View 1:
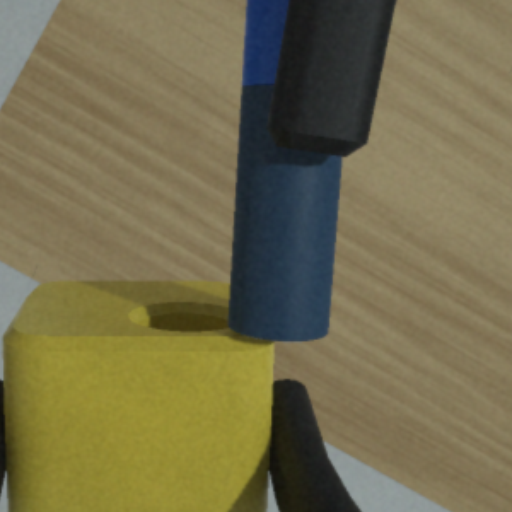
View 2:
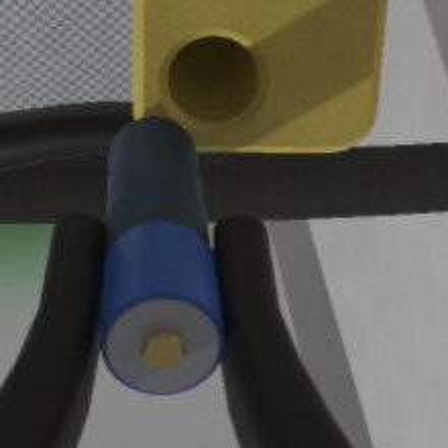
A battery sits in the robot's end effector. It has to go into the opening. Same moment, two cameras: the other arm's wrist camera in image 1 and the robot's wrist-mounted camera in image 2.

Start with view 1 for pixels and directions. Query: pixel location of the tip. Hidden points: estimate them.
(277, 330)
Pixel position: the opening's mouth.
(186, 315)
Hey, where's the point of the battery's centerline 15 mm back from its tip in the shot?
(284, 226)
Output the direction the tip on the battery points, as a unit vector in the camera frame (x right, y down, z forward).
[-0.04, 0.99, 0.16]
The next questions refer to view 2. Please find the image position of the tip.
(153, 155)
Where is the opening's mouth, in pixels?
(213, 83)
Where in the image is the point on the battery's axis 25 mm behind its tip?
(157, 233)
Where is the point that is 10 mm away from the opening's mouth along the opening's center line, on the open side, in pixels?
(217, 105)
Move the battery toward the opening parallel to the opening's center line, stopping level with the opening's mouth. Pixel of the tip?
(153, 153)
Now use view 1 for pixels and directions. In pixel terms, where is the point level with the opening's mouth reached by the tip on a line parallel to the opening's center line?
(277, 333)
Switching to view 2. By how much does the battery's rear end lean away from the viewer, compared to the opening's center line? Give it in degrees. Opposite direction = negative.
+2
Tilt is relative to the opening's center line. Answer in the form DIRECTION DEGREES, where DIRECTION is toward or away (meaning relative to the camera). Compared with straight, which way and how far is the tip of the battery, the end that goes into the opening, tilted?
toward 2
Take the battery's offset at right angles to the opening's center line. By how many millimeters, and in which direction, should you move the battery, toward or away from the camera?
11.9 mm toward the camera
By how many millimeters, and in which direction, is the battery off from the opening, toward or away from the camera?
11.9 mm away from the camera
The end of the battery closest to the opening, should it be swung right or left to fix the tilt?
It should be swung right.
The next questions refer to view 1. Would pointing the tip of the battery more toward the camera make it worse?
Yes
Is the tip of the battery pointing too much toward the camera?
Yes
